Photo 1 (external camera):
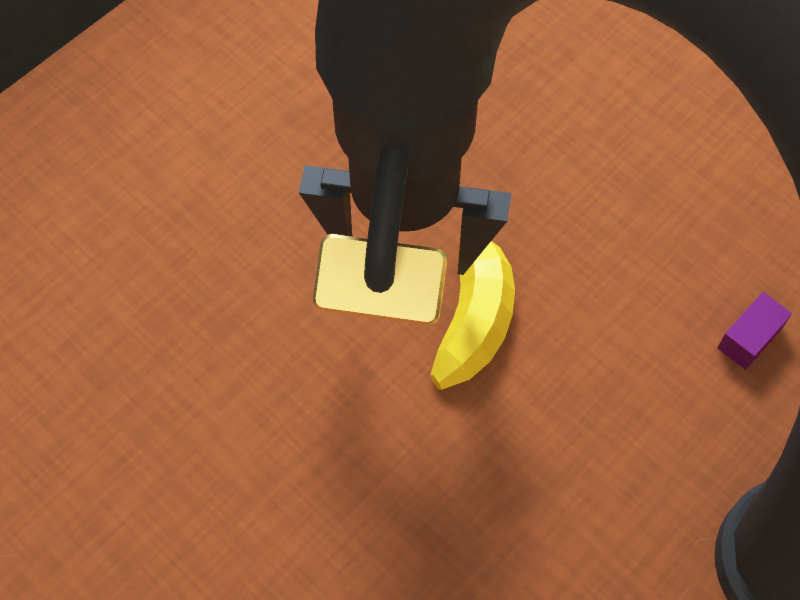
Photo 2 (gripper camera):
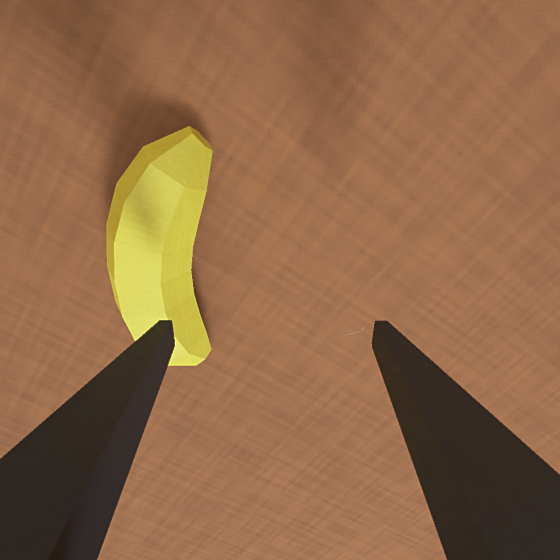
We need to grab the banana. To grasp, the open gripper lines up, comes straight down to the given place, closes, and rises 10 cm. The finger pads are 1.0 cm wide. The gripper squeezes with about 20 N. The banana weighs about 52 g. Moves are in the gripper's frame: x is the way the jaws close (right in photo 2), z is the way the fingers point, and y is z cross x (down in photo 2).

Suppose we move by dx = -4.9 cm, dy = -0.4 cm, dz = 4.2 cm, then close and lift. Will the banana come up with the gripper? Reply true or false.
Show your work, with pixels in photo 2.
Open fingertips: (75, 264) and (229, 264)
Their height above the table: 1.1 cm
Way in: clear.
The fingers overlap it by 1.8 cm from their tips.
Width at the pads: 3.3 cm
Once gripped, the pads press on it about 5° from head-on.
Weight: about 52 g
Center of mass: (160, 266), 0.4 cm horizontally from the middle of where it's gripped
The pads can hold that.
Answer: true

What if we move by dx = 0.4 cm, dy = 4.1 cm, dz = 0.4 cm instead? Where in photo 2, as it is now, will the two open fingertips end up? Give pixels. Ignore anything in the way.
(198, 421) and (367, 420)

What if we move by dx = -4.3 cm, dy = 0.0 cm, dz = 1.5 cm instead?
(58, 307) and (238, 307)
